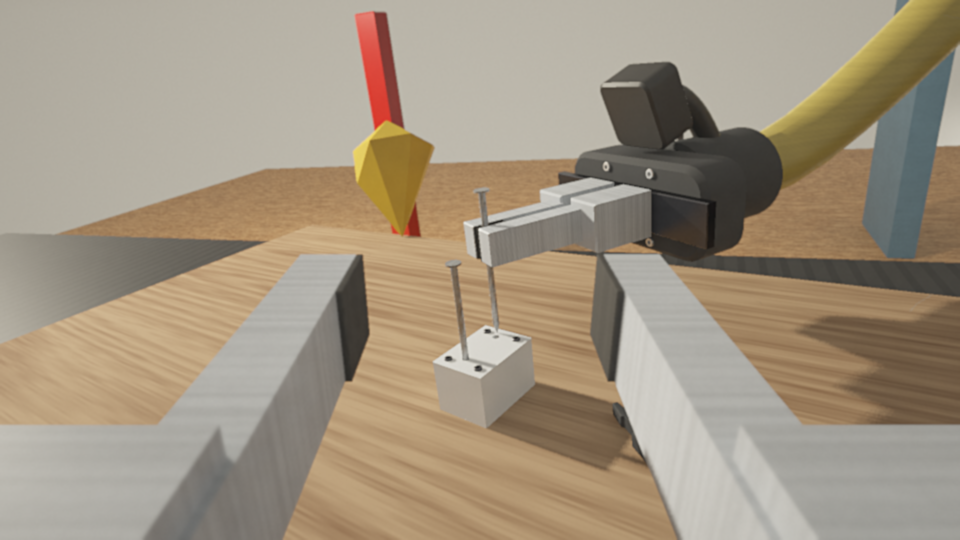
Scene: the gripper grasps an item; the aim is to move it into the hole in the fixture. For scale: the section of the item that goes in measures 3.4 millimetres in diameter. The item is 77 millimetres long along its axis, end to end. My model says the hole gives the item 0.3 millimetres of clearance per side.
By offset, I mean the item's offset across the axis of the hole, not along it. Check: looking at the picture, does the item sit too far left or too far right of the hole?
Too far right

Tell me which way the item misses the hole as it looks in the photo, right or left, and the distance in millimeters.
Right, 0.9 millimeters

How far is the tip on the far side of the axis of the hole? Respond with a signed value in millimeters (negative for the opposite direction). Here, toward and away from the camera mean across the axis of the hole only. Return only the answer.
4.1
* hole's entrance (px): [495, 336]
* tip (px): [497, 332]
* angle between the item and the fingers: 90 degrees
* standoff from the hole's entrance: 0.2 mm
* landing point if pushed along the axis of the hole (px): [497, 332]
